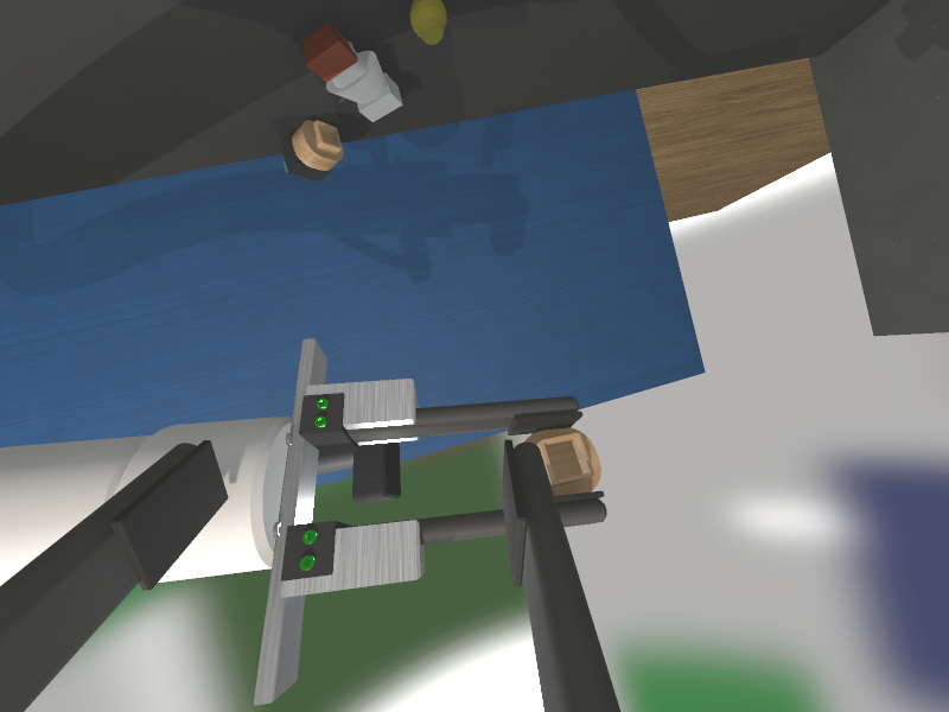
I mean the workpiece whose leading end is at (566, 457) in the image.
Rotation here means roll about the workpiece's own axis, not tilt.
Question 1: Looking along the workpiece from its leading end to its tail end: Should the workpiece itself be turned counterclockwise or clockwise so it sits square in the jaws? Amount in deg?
clockwise, 6°
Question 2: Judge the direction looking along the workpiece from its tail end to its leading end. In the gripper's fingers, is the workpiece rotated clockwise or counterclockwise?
clockwise
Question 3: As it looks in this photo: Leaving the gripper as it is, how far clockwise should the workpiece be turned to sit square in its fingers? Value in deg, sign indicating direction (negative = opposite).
6
